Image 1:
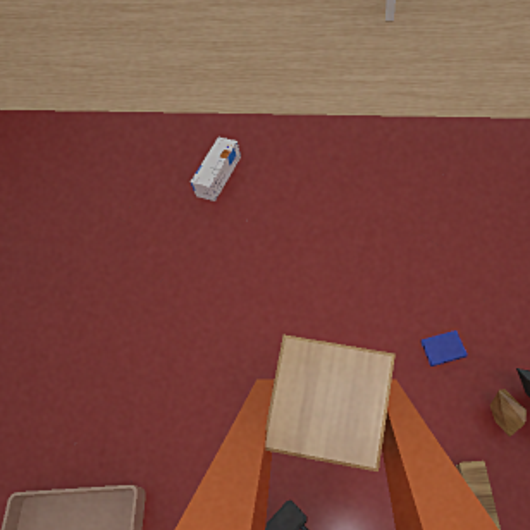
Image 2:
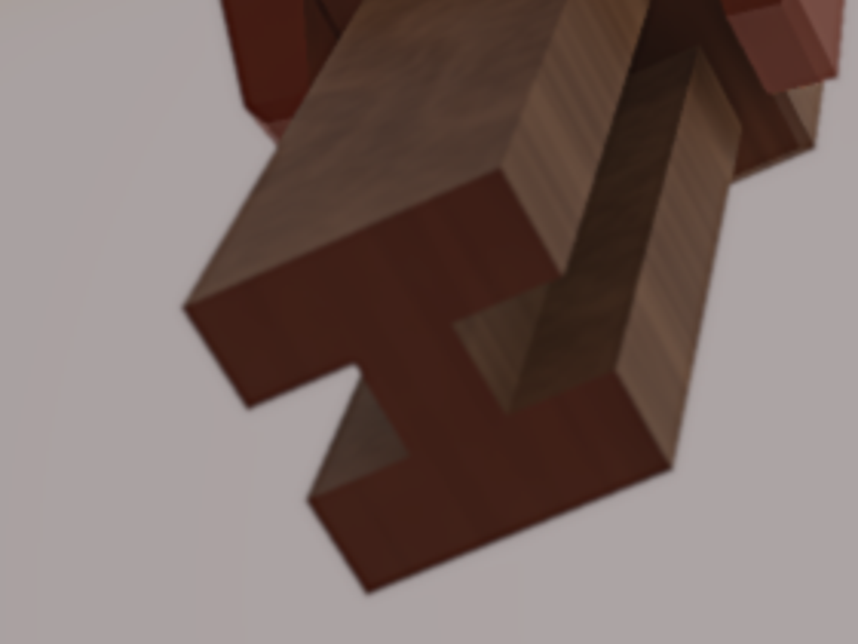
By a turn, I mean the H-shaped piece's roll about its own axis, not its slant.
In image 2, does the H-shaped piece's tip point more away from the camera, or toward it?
Toward

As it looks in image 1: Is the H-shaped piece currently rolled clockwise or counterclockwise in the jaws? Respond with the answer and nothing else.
Clockwise
